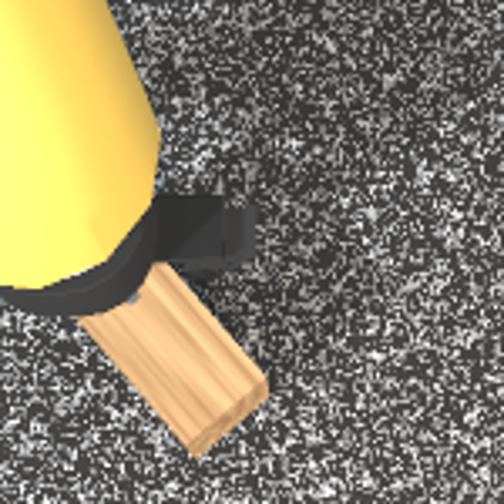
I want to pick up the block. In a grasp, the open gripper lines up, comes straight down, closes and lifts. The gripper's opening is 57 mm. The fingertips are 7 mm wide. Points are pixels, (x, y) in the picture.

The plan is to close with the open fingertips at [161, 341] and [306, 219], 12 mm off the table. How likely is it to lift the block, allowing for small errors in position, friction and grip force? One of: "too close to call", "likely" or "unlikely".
unlikely
